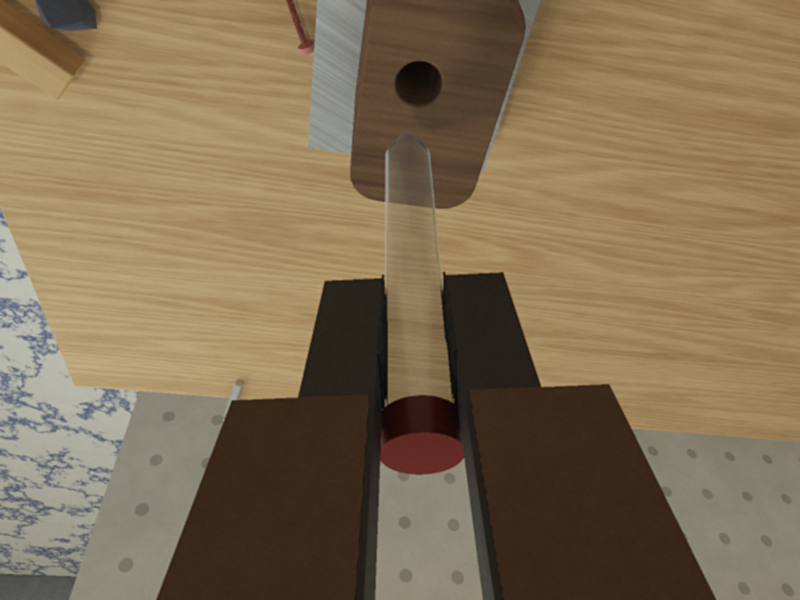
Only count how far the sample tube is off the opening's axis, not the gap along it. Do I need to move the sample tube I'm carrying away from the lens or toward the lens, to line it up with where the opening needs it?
I need to move it toward the lens.
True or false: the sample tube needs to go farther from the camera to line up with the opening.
False
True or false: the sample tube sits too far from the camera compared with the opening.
True
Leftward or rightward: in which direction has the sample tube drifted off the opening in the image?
Leftward
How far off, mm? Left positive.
5 mm
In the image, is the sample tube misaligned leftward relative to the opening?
Yes
